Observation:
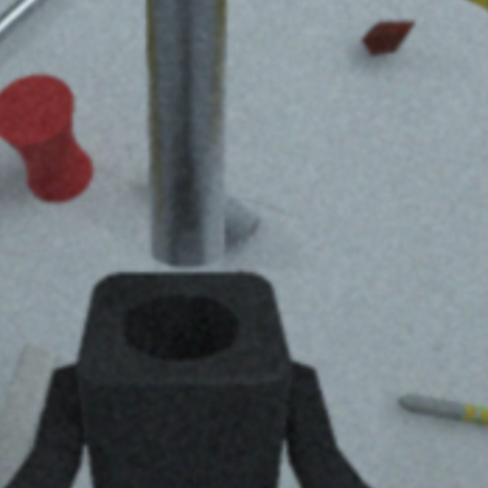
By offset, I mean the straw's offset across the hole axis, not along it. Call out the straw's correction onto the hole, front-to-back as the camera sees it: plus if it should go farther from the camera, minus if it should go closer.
-1 mm
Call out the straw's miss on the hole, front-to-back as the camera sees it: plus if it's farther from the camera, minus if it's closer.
+1 mm
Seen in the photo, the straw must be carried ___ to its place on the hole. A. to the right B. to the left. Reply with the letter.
B
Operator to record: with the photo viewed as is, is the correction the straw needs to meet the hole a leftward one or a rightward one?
Leftward
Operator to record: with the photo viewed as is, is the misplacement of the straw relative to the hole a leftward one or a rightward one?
Rightward
